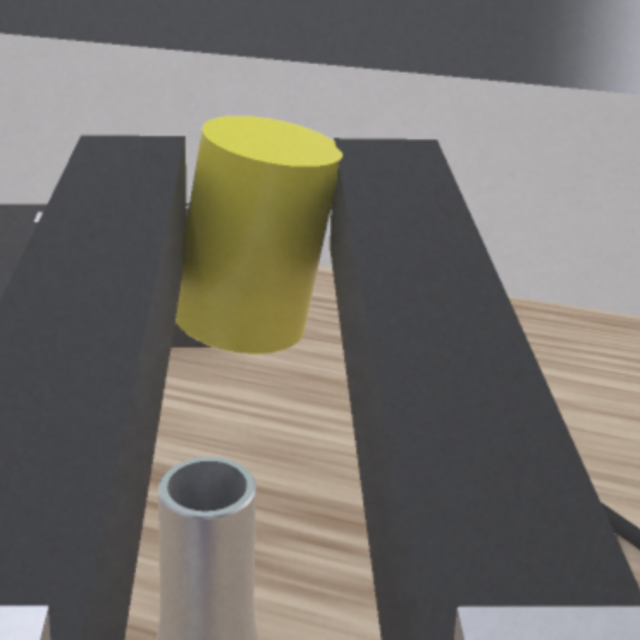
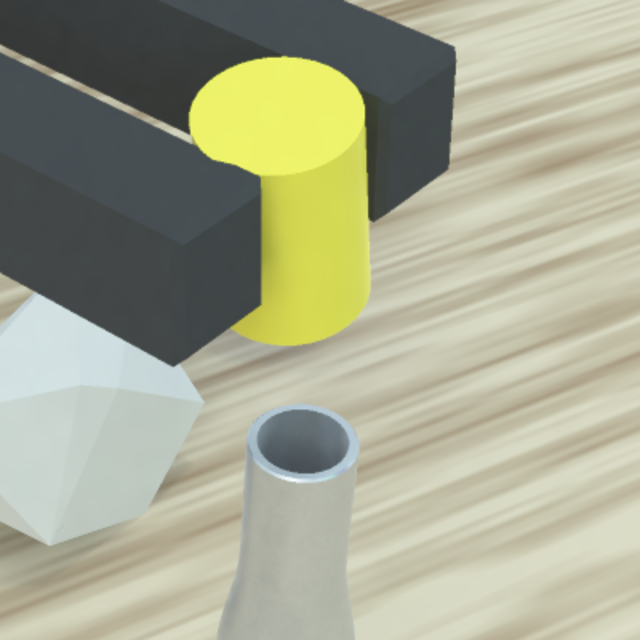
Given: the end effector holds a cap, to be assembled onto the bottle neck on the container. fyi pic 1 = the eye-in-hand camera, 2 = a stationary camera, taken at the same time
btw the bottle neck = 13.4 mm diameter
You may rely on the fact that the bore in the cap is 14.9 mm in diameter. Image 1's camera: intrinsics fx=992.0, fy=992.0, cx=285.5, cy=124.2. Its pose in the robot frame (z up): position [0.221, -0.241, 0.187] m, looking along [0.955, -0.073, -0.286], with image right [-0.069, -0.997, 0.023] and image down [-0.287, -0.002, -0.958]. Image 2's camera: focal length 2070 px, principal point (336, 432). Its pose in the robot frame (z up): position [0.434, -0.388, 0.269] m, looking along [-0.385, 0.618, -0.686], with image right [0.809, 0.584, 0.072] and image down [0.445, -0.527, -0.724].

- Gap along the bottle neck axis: 26 mm

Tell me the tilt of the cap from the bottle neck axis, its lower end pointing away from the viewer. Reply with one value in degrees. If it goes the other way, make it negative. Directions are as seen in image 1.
1

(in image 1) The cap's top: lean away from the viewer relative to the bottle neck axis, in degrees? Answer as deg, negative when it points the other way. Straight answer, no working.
-1
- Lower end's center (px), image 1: (238, 319)
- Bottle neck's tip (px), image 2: (303, 441)
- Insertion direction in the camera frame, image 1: [-0.02, 0.96, 0.29]
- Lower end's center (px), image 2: (290, 287)
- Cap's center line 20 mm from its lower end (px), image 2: (279, 151)

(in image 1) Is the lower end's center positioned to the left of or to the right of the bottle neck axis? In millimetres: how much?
Right, 4 mm
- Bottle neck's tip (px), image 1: (207, 485)
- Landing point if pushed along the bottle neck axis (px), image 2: (277, 456)
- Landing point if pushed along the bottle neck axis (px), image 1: (236, 487)
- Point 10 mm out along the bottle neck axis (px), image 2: (308, 378)
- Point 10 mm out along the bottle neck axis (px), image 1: (207, 421)
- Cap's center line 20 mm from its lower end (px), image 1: (265, 176)

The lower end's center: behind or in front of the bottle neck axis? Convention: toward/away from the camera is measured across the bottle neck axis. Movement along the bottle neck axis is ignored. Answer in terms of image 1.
In front

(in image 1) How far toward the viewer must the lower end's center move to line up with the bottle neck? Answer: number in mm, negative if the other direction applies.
-1
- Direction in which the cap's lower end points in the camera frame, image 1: [-0.18, 0.94, 0.29]

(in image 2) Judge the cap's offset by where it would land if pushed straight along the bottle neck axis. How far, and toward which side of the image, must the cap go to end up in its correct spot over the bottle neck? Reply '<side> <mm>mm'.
right 3mm

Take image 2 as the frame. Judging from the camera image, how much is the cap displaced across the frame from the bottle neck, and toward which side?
3 mm toward the left
